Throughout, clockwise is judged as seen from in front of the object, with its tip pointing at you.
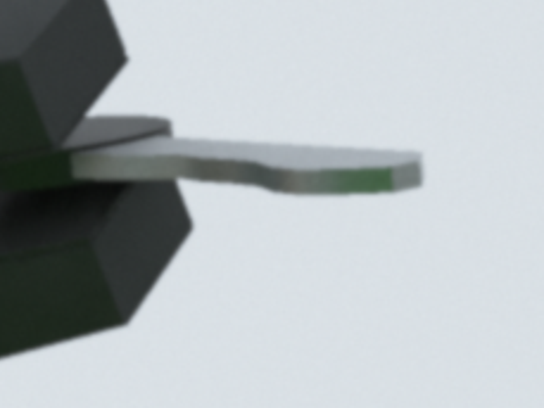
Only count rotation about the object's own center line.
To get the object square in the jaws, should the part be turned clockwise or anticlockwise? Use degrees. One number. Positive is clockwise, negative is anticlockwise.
-18
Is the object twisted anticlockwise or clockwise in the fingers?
clockwise
